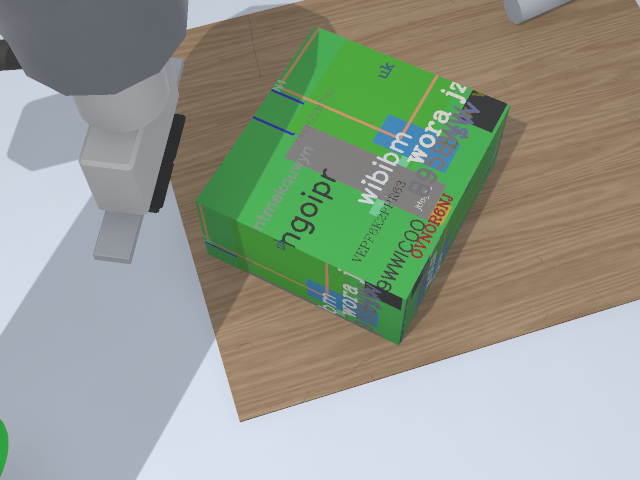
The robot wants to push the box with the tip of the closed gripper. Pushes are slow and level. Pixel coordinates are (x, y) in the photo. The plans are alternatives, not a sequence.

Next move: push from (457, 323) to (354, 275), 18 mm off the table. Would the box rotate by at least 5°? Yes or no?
Yes

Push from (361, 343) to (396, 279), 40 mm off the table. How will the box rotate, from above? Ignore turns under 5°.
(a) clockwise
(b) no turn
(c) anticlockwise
c

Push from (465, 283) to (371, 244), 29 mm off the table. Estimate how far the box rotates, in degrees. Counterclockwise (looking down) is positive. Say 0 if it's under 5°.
-12
